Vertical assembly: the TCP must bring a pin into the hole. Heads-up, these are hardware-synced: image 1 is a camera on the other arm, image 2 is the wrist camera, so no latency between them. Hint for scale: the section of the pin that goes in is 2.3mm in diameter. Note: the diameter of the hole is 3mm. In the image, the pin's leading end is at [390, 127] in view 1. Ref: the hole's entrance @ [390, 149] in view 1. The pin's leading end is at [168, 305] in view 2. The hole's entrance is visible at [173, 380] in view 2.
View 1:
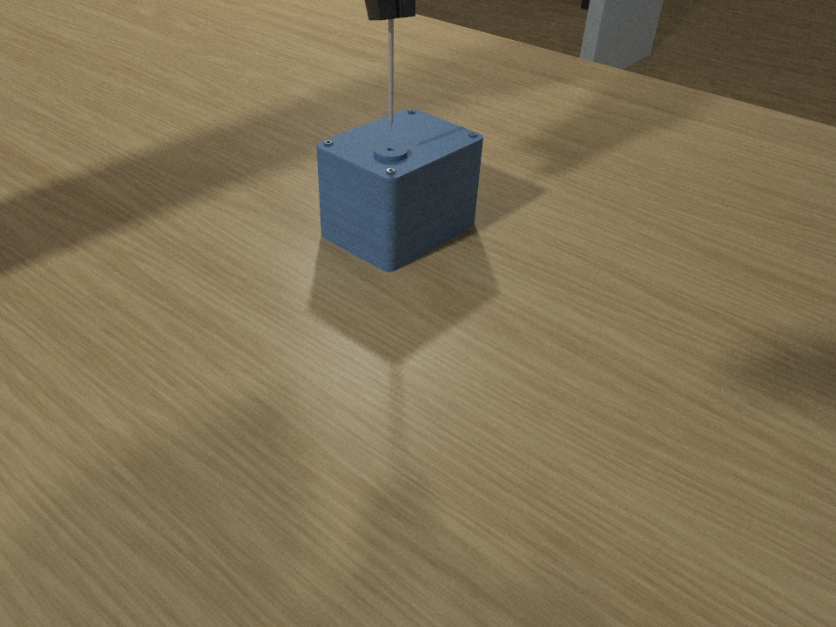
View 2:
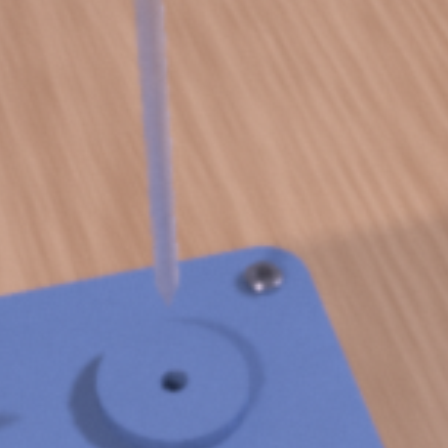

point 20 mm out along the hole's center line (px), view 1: [391, 108]
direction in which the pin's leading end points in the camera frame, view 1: [-0.02, 0.81, 0.59]
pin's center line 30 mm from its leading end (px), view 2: [151, 48]
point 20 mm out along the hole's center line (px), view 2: [164, 237]
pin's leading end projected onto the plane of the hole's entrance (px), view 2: [173, 380]
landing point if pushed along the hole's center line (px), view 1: [390, 149]
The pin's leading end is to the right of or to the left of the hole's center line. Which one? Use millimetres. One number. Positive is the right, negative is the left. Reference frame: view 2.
0
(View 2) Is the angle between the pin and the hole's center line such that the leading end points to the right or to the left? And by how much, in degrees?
0°
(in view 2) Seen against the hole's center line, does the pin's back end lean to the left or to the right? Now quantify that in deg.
0°
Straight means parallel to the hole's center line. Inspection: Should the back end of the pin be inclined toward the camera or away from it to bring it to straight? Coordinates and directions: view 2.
The back end should be inclined 2° away from the camera.
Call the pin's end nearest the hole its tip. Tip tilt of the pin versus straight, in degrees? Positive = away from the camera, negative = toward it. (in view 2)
+2°
